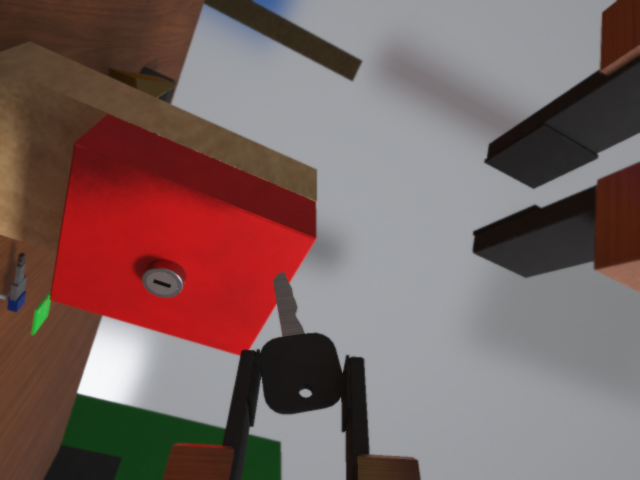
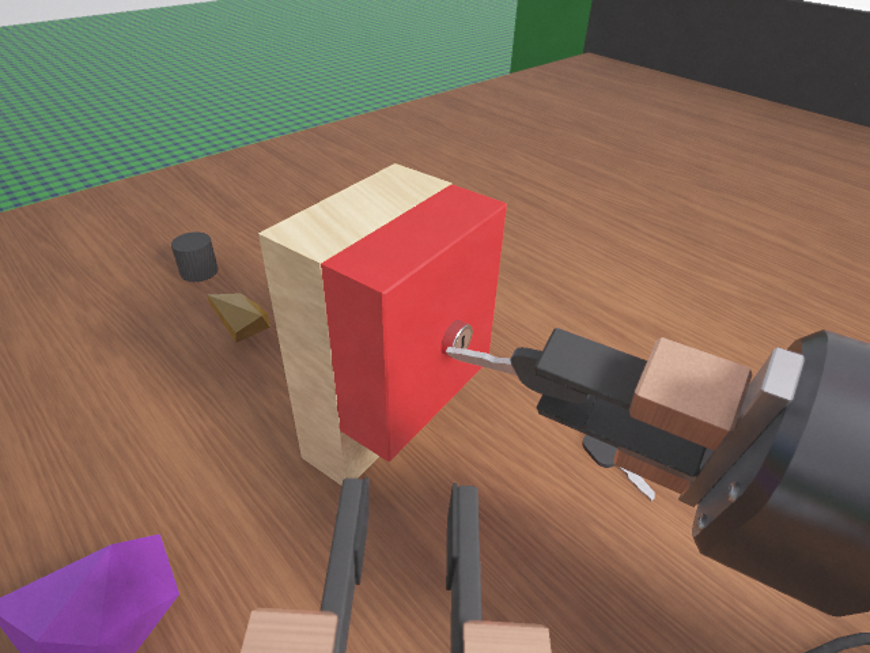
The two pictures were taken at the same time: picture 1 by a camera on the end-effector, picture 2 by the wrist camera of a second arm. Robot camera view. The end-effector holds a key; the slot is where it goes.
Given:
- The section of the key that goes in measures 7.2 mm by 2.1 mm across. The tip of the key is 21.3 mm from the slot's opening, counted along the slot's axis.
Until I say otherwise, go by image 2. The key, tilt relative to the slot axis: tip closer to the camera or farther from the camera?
Farther
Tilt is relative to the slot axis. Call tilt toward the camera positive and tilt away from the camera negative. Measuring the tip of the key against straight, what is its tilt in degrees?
-9°
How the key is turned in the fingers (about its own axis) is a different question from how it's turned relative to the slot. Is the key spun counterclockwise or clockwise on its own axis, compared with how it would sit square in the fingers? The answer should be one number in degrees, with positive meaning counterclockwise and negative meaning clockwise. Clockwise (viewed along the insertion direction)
-1
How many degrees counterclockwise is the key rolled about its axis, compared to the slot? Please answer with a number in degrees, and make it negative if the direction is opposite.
23
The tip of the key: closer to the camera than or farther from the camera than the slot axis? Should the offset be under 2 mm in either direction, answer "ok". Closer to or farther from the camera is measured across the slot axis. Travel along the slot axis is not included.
Closer
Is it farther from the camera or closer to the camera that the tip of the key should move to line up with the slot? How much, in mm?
59 mm farther
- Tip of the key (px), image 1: (282, 274)
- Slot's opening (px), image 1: (162, 283)
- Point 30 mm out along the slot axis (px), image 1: (138, 337)
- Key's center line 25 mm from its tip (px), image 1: (293, 332)
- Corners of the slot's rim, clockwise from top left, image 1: (154, 278), (171, 284), (170, 288), (152, 282)
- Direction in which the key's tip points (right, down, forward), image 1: [-0.21, -0.68, 0.70]
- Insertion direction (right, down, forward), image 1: [-0.01, -0.59, 0.81]
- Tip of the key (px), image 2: (448, 350)
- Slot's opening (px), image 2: (462, 342)
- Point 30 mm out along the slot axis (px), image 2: (519, 370)
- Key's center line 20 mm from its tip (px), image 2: (498, 362)
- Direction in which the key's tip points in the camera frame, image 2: [-0.81, -0.18, 0.56]
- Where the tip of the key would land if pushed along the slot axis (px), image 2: (400, 326)
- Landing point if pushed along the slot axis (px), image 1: (285, 239)
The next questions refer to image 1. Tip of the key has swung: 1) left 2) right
1
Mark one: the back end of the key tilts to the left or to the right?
right
